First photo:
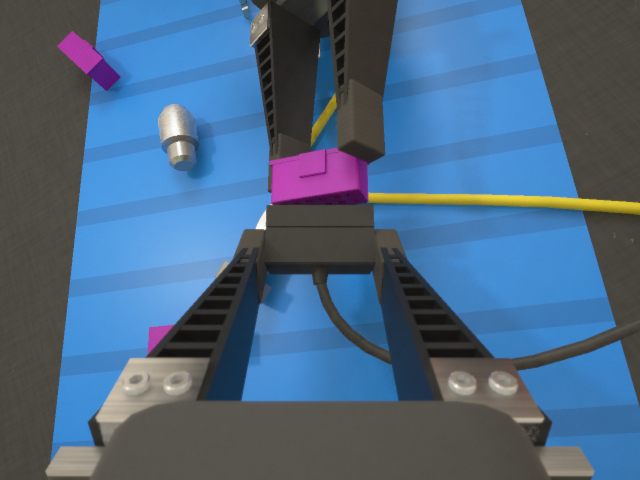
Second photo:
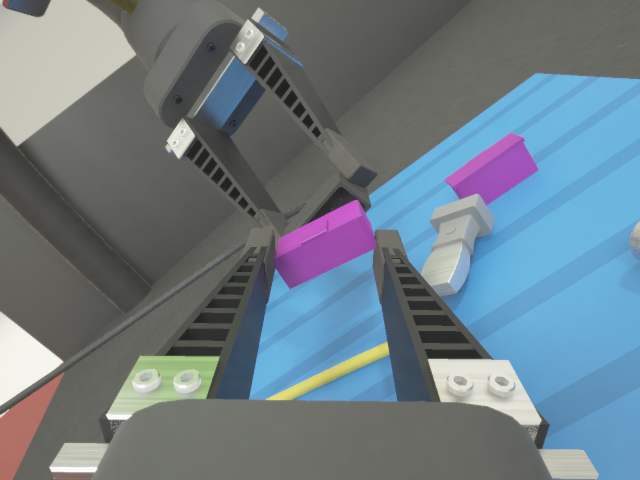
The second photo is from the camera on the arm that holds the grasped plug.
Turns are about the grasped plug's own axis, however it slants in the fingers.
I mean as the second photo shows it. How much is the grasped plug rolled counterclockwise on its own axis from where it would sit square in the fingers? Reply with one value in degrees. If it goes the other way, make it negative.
29
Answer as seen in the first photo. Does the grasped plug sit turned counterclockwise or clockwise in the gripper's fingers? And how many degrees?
Clockwise, 29 degrees
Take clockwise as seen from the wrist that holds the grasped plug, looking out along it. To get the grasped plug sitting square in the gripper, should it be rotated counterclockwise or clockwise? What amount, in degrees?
Clockwise, 29 degrees
